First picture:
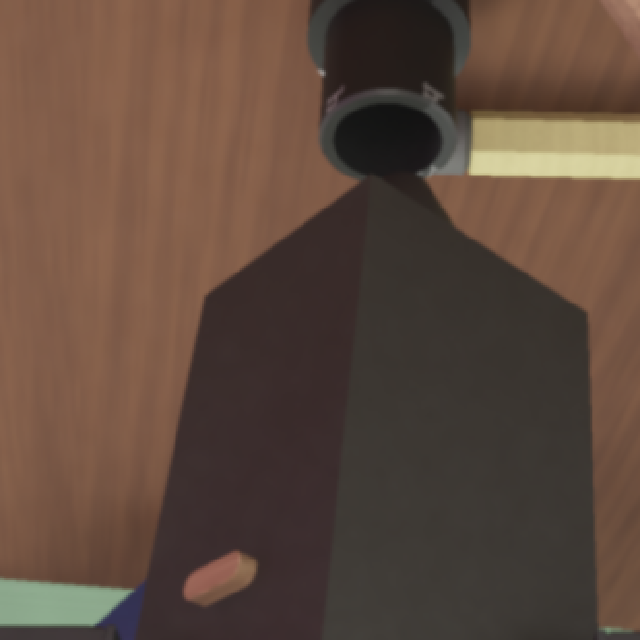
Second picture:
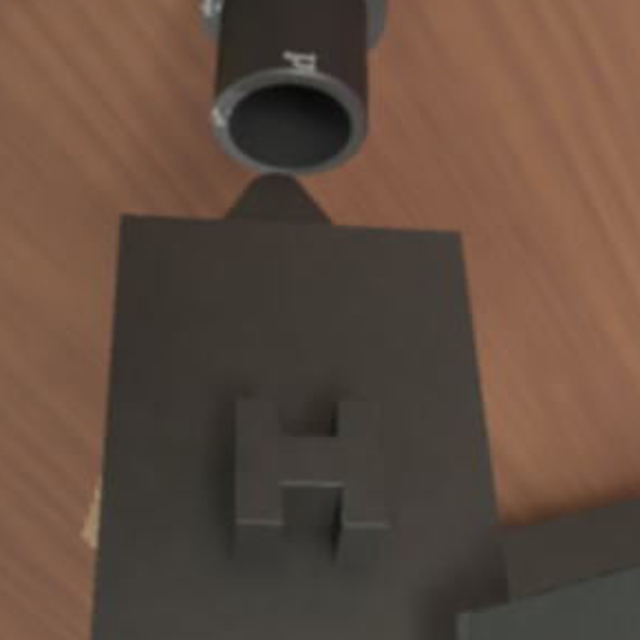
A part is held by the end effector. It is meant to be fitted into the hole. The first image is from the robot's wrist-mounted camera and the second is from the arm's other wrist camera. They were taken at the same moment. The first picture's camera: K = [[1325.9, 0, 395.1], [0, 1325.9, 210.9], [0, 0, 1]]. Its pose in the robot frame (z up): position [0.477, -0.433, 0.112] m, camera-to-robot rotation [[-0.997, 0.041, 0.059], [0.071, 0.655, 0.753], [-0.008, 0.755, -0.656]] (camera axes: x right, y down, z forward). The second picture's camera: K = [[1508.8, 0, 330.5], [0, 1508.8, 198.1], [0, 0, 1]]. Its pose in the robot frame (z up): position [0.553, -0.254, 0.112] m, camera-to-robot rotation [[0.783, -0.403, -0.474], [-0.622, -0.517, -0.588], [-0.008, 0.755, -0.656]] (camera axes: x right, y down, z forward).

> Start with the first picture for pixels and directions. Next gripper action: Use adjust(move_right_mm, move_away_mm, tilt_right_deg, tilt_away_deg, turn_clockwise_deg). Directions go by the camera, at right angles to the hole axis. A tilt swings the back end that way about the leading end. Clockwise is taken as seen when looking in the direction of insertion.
adjust(-1.8, 0.4, 3, 0, 0)
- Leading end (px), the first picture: x=404, y=188
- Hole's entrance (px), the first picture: x=387, y=142
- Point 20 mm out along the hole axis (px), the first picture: x=385, y=290
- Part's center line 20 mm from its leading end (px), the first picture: x=390, y=347
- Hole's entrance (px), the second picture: x=290, y=127
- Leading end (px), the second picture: x=274, y=192
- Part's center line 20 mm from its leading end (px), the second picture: x=278, y=367
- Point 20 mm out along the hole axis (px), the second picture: x=284, y=296
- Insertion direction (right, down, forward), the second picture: [0.01, -0.75, 0.66]
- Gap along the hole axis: 7.0 mm
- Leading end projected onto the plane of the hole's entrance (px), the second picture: x=277, y=136
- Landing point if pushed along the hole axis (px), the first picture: x=404, y=139
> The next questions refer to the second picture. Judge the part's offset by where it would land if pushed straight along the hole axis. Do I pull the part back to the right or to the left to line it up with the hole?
right
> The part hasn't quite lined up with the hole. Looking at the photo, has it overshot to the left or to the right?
It has overshot to the left.
